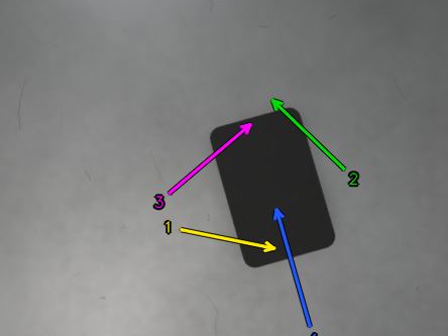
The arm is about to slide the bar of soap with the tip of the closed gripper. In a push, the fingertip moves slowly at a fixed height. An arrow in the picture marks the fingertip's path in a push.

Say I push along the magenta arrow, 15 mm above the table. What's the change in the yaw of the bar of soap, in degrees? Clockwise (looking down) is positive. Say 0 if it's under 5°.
34
